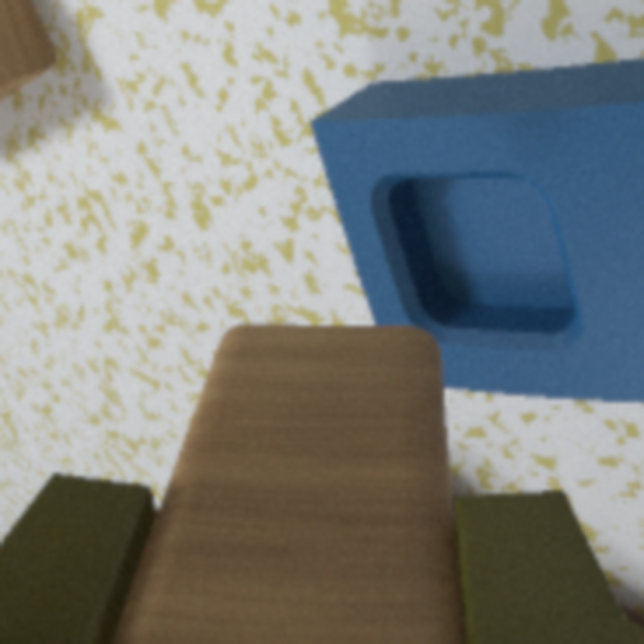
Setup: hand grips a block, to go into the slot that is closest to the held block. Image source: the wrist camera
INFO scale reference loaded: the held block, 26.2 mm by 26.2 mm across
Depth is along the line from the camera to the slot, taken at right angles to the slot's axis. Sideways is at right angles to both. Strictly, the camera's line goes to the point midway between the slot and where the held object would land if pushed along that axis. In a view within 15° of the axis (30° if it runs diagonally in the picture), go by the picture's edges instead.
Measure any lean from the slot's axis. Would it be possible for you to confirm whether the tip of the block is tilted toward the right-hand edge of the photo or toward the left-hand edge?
It is tilted toward the left-hand edge.

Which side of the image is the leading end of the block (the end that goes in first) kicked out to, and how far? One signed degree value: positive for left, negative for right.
19.6°

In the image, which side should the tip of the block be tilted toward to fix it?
Right

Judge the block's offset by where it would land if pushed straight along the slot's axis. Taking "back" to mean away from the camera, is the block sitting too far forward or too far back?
too far forward

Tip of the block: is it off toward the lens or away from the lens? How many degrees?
Away from the lens, 25.6°

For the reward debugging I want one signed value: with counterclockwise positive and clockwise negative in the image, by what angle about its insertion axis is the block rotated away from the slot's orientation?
-13.3°

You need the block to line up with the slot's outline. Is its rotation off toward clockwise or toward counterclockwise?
It's off toward clockwise.
